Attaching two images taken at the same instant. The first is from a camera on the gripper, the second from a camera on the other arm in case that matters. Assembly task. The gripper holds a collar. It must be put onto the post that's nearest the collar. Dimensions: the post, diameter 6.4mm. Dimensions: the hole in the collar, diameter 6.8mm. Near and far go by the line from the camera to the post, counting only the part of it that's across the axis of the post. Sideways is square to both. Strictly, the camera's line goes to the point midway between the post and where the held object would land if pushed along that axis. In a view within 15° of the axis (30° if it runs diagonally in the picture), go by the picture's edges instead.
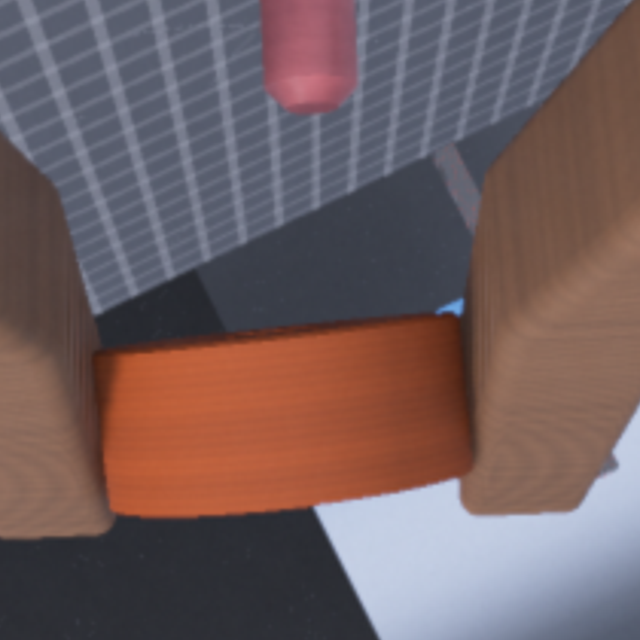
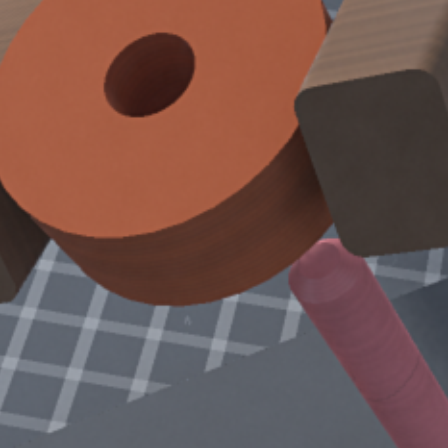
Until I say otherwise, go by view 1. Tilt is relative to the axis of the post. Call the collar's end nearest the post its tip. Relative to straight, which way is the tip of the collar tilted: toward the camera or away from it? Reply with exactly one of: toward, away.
toward
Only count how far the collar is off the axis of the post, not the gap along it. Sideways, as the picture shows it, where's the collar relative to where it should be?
Too far left
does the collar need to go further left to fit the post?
no
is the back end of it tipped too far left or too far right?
right
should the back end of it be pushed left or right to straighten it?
left
